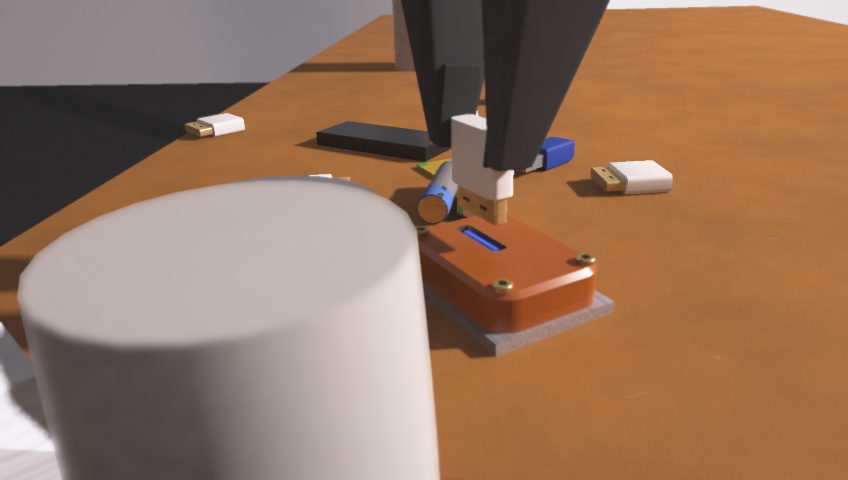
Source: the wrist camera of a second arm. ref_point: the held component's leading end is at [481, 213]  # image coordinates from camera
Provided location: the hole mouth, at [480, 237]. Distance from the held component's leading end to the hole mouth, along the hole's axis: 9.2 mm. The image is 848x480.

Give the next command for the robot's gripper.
It's lined up and straight, so guide it straight in.

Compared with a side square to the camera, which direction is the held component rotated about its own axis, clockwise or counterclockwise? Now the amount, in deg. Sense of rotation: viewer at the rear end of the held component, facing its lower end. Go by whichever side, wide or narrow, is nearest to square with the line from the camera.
counterclockwise, 35 degrees
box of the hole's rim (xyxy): [456, 225, 506, 251]
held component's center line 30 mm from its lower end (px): [481, 129]
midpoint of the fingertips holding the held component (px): [477, 155]
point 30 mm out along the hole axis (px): [481, 156]
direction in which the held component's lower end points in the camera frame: [0.03, 0.91, 0.41]
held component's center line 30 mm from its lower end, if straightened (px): [481, 129]
